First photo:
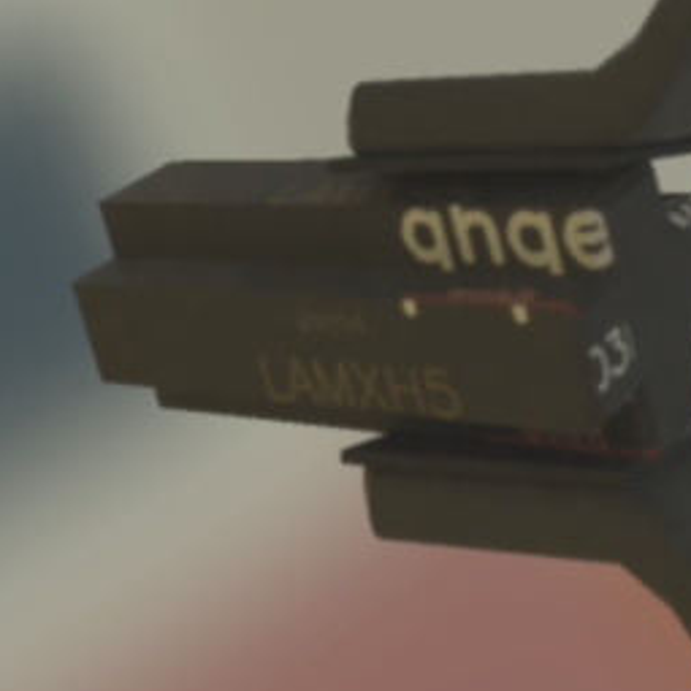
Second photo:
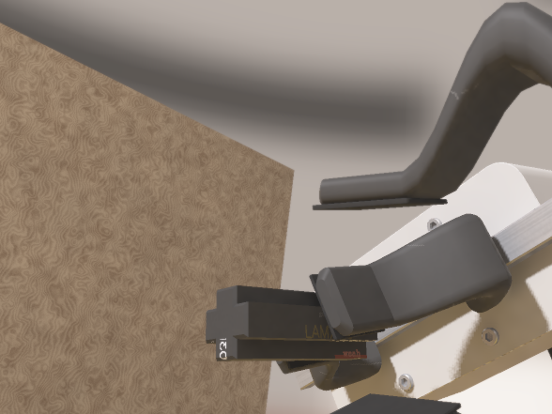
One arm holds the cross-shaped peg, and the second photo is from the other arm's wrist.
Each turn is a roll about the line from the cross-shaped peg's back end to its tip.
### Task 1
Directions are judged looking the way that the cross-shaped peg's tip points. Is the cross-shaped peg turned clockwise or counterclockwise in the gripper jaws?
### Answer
Counterclockwise
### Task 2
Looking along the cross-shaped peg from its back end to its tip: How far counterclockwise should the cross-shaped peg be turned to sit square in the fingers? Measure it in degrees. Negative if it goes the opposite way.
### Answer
-19
